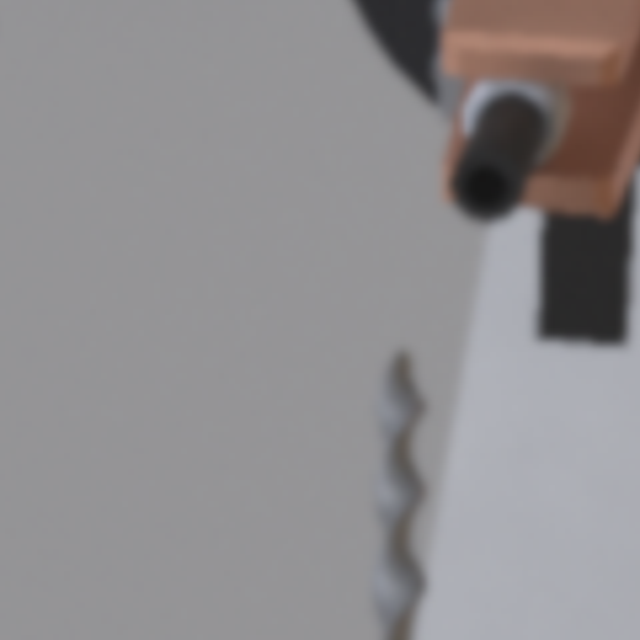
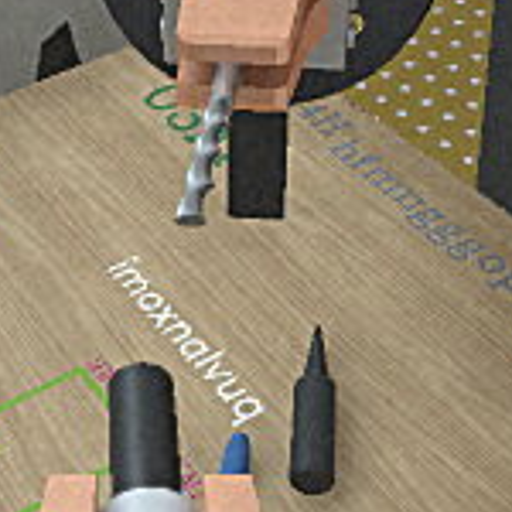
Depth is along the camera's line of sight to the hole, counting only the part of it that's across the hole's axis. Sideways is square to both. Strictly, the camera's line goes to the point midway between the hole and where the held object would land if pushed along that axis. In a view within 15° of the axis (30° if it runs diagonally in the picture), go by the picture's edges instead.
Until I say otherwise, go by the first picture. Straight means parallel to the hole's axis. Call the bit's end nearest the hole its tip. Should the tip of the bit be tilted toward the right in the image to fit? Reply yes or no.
yes
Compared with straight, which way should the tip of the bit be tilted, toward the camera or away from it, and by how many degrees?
Away from the camera, 7°
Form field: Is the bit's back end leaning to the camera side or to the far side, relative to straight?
The back end leans 7° to the far side.
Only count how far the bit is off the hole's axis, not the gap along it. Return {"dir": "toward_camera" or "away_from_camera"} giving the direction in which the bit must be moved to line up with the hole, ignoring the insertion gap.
{"dir": "toward_camera"}
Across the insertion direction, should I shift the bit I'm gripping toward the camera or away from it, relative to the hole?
I should shift it toward the camera.
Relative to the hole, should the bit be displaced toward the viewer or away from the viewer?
Toward the viewer
